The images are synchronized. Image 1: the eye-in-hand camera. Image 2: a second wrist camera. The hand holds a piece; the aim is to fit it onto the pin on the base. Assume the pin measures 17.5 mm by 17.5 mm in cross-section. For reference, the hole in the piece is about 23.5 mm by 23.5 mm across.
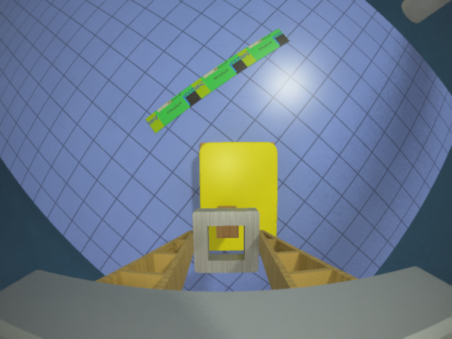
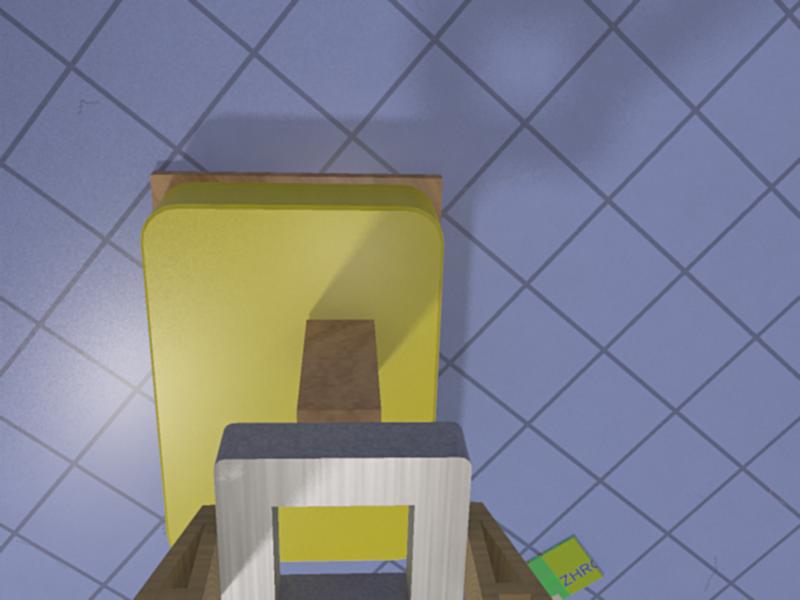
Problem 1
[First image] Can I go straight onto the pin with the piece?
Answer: Yes. It's lined up and straight, so guide it straight on.
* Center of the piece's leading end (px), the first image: [226, 237]
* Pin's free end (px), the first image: [227, 228]
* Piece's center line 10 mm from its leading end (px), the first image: [226, 242]
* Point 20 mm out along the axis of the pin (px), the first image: [227, 235]
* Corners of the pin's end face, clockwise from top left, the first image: [218, 219], [236, 219], [236, 236], [218, 236]
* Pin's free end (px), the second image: [339, 451]
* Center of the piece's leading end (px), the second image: [343, 521]
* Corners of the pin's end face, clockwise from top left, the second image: [304, 421], [373, 421], [372, 479], [305, 480]
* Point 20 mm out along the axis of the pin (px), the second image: [338, 508]
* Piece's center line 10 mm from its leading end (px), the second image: [343, 556]
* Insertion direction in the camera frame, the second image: [-0.06, -0.37, 0.93]
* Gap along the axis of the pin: 24.3 mm
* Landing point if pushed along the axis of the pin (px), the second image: [343, 449]
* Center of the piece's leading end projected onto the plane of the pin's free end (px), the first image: [226, 228]
